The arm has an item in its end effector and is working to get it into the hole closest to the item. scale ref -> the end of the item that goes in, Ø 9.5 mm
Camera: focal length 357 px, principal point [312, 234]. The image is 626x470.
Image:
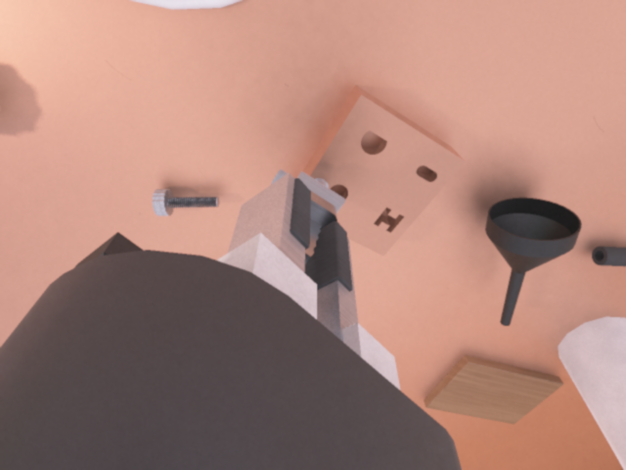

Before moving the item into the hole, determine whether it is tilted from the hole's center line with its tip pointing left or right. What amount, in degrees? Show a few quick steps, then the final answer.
Tip at [319, 187]
20 mm back along its center line: [312, 203]
If it were straight, that would be at [320, 208]
The difference has a component of 7.4 px left
At about 2.31 px/mm, that's 7.4 / 2.31 = 3.2 mm
Its rear end leans asin(3.2 / 20) = 9° that way, so its tip points right
Final answer: Right, 9°
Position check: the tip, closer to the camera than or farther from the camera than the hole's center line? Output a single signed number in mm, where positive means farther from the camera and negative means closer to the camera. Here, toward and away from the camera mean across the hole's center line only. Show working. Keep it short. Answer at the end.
Tip at [319, 187], hole at [338, 193]
Gap along the axis ≈ 1.3 mm
Pushed straight in, it lands at [318, 186]
Its miss has a component of 10.0 px closer to the camera
Scale that way ≈ 1.84 px/mm
Offset = 10.0 / 1.84 = 5.4 mm
Final answer: -5.4
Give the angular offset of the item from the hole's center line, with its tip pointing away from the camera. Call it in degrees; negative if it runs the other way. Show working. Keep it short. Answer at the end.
Tip at [319, 187]
20 mm back along its center line: [312, 203]
If it were straight, that would be at [320, 208]
The difference has a component of 5.5 px closer to the camera
At about 2.02 px/mm, that's 5.5 / 2.02 = 2.7 mm
Its rear end leans asin(2.7 / 20) = 8° that way, so its tip points farther from the camera
Final answer: 8
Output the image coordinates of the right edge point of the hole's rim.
[348, 192]
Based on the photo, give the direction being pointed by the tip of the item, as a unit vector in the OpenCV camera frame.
[0.16, -0.46, 0.88]
